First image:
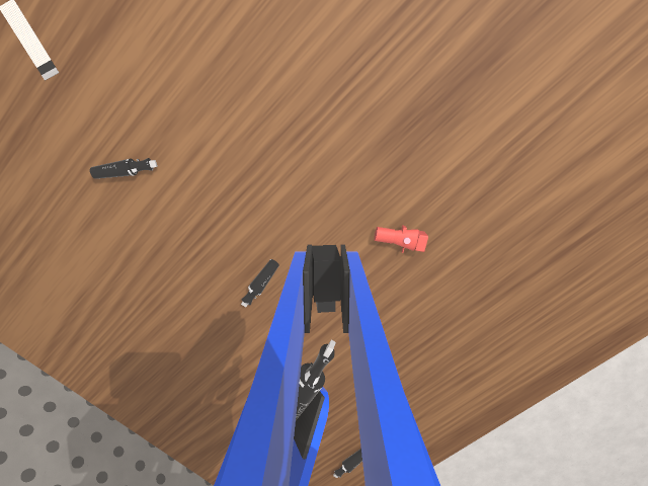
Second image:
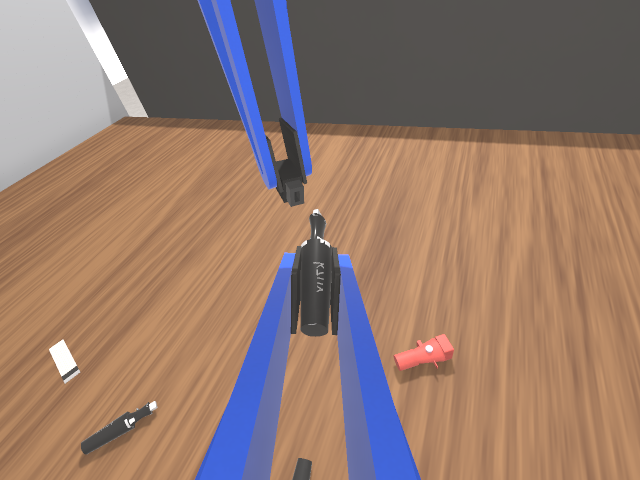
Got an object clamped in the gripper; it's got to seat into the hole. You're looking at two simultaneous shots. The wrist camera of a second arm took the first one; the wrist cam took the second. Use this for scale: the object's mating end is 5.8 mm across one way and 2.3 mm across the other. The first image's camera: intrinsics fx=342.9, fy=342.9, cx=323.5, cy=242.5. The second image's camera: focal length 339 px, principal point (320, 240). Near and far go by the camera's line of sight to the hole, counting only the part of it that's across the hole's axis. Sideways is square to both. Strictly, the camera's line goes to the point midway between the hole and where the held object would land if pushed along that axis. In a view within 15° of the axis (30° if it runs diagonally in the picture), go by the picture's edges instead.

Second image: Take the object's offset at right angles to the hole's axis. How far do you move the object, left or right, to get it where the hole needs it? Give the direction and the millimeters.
4 mm left

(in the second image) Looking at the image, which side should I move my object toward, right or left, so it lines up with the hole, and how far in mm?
Left, 4 mm

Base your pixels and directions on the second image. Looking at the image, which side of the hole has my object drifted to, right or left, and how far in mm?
Right, 4 mm

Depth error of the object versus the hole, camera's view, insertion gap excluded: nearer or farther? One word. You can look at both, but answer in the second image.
nearer

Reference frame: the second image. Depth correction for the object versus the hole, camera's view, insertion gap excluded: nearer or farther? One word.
farther

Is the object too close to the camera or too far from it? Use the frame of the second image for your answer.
Too close

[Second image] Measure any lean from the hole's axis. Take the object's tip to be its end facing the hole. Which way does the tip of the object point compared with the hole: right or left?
Right

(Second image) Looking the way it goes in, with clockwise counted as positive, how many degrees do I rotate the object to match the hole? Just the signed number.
+22

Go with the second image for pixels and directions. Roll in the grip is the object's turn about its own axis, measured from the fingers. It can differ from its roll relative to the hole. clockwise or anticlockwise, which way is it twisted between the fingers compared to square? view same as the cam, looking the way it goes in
anticlockwise

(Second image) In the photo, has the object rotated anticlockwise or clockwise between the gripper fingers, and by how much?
It has rotated 22° anticlockwise between the fingers.

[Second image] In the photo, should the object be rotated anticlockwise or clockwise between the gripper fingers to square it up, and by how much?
It should be rotated 22° clockwise between the fingers.
